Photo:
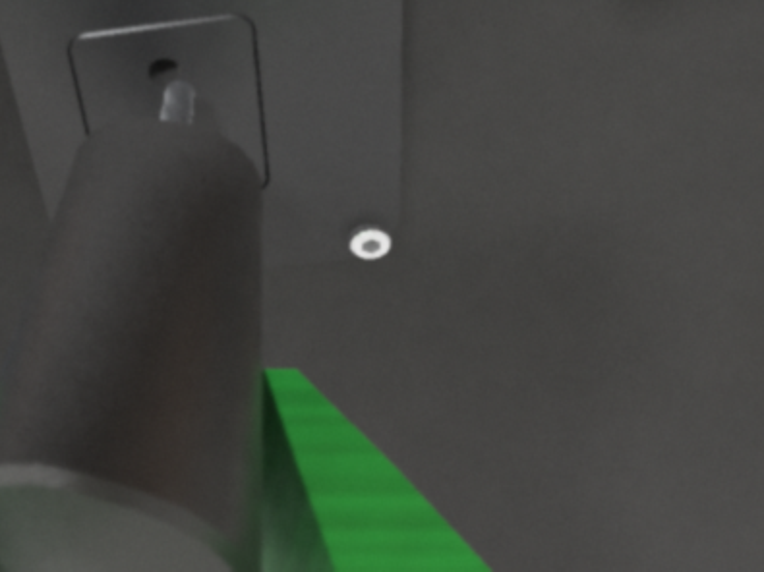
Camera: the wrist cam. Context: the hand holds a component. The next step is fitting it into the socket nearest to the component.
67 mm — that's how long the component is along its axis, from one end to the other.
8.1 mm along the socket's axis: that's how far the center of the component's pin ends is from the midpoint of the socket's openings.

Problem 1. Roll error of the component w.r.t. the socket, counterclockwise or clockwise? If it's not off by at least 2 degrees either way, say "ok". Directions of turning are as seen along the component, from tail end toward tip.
clockwise
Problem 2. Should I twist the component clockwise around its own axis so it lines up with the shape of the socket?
no
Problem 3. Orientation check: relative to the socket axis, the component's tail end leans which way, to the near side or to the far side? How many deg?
near side, 3 degrees
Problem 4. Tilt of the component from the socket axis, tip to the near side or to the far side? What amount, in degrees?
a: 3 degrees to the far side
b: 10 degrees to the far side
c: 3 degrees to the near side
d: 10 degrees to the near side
a
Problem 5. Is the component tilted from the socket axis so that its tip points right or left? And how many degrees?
right, 10 degrees
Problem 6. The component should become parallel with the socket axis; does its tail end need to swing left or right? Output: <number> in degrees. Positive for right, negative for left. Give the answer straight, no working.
10
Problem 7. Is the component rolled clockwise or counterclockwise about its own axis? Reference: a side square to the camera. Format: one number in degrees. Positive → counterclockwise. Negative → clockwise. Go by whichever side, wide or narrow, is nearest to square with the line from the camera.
2
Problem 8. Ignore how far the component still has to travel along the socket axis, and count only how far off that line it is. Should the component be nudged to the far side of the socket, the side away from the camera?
Yes
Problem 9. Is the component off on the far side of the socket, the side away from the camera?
No
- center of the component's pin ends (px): (174,139)
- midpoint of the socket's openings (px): (171,117)
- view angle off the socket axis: 38 degrees
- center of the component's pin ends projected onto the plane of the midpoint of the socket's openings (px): (171,108)
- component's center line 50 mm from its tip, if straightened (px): (209,452)
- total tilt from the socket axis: 10 degrees
